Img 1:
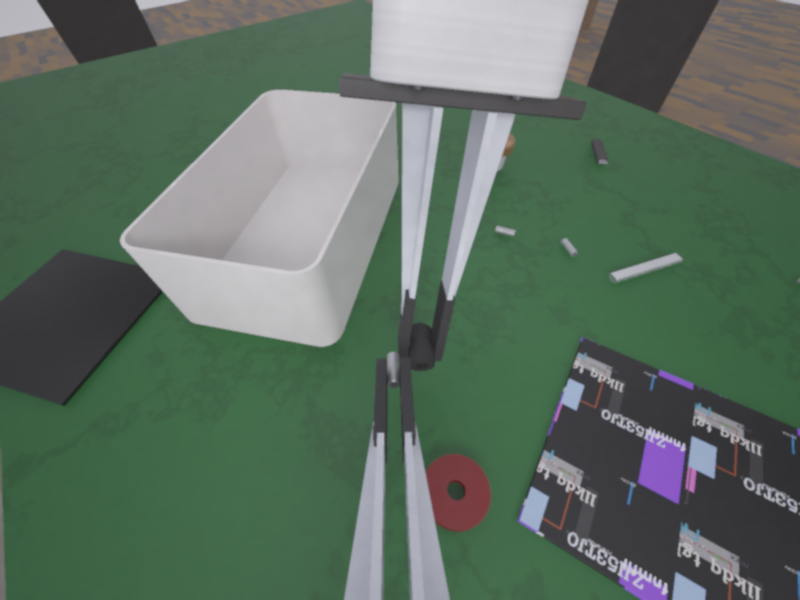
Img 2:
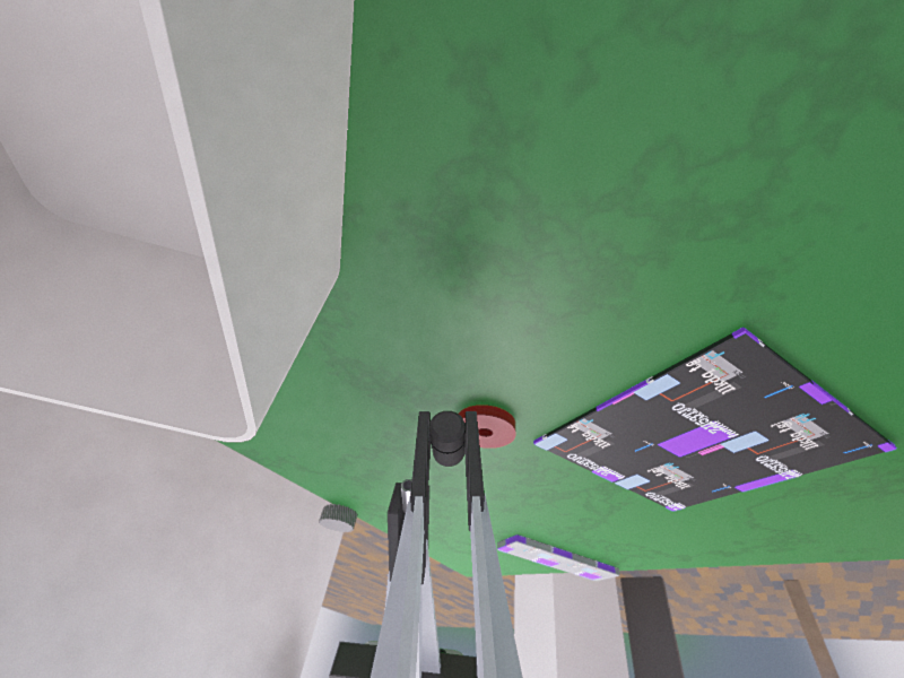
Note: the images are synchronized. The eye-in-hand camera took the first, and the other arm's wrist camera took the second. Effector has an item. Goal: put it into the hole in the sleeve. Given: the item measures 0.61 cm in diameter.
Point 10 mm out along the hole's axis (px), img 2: (449, 460)
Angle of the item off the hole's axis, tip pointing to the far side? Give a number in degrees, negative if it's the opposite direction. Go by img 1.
14.0
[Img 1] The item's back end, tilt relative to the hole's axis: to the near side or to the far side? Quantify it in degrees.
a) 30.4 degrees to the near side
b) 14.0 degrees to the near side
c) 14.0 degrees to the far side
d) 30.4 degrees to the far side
b
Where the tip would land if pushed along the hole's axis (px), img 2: (408, 484)
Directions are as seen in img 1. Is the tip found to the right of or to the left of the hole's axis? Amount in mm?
Left, 14.6 mm
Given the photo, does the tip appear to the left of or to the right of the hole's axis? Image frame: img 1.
Left
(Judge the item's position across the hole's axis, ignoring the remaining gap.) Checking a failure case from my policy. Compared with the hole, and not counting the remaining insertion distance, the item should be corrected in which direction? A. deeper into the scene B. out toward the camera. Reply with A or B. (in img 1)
A
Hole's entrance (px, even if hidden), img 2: (448, 451)
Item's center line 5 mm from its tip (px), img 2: (408, 492)
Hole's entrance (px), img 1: (422, 366)
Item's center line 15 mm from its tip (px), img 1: (393, 381)
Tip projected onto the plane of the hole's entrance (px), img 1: (393, 354)
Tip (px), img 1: (393, 355)
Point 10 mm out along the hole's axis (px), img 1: (423, 383)
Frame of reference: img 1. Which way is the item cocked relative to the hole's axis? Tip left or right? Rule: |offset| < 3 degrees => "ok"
ok
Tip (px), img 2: (408, 485)
